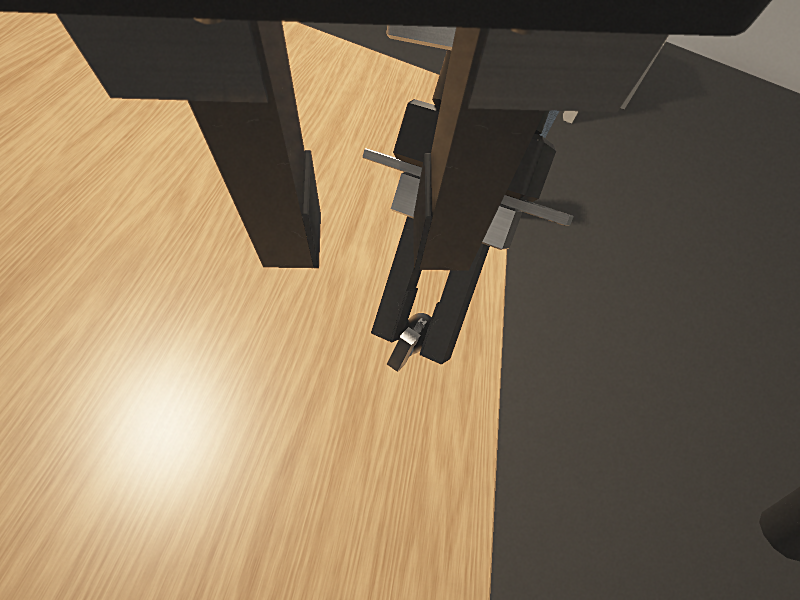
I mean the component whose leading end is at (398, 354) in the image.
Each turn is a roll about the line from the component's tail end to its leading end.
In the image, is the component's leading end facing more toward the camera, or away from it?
toward

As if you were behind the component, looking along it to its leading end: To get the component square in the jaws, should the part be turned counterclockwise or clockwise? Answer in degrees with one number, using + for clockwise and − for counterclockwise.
13.4
